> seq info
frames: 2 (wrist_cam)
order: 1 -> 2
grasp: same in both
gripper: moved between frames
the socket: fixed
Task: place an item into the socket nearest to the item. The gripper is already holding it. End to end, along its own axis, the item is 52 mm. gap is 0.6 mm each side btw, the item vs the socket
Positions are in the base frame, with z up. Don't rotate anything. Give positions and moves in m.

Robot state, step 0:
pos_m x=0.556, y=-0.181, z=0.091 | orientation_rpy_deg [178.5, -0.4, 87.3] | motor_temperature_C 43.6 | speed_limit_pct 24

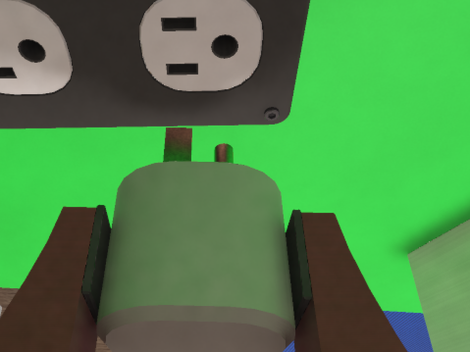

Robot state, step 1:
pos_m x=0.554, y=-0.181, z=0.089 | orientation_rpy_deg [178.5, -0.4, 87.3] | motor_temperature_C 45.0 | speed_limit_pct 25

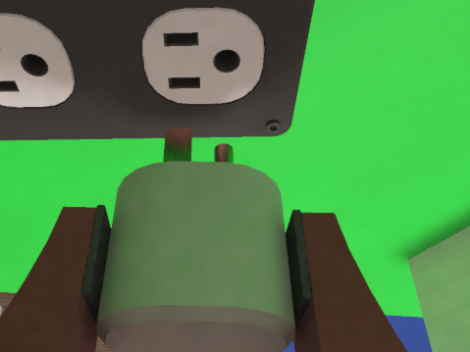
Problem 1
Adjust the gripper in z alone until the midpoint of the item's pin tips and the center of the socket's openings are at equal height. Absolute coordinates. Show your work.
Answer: Now at x=0.554, y=-0.181, z=0.089
Move by x=0.000, y=0.000, z=-0.018
x: 0.554 + 0.000 = 0.554
y: -0.181 + 0.000 = -0.181
z: 0.089 - 0.018 = 0.071
Answer: x=0.554, y=-0.181, z=0.071
